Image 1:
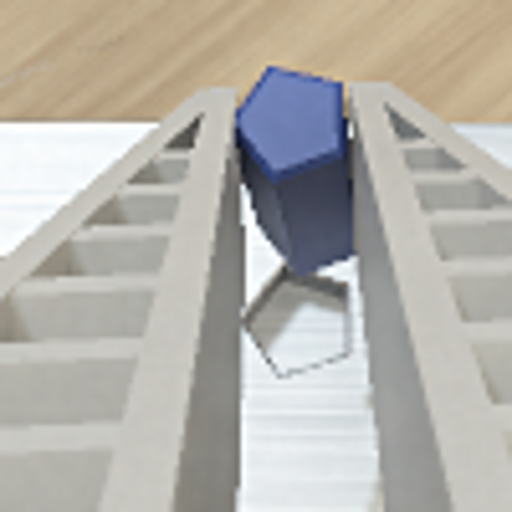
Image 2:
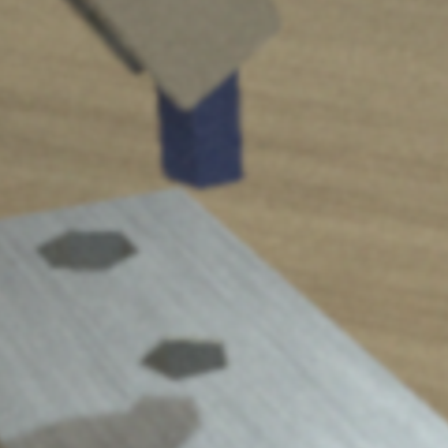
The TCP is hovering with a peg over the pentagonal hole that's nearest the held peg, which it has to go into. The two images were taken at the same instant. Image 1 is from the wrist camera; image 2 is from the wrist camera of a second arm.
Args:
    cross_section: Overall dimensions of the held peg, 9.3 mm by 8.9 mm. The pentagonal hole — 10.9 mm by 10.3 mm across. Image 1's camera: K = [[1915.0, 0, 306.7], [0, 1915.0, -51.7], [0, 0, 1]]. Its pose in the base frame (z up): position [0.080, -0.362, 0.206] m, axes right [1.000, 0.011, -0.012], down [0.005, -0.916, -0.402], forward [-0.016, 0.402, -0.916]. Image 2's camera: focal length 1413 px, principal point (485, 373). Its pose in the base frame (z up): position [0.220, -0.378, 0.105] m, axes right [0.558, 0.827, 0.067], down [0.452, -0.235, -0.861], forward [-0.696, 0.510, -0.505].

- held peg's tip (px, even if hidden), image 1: (313, 227)
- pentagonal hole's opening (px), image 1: (299, 319)
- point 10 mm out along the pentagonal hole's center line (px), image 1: (297, 295)
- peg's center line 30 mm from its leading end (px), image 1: (290, 120)
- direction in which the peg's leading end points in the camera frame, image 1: [0.06, 0.40, 0.91]
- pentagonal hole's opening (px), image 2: (185, 356)
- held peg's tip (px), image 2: (205, 177)
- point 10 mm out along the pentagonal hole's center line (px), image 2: (181, 284)
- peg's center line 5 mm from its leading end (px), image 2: (202, 136)
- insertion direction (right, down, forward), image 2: [-0.07, 0.86, 0.50]
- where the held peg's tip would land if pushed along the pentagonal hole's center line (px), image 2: (211, 356)
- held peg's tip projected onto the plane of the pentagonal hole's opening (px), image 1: (316, 291)
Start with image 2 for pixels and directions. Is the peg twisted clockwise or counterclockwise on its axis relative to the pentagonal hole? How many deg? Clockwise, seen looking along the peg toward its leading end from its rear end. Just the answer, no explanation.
counterclockwise, 3°
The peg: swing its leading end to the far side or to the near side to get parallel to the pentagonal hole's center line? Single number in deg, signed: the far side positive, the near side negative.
+3
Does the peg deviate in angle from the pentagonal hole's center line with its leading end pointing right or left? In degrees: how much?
right, 1°
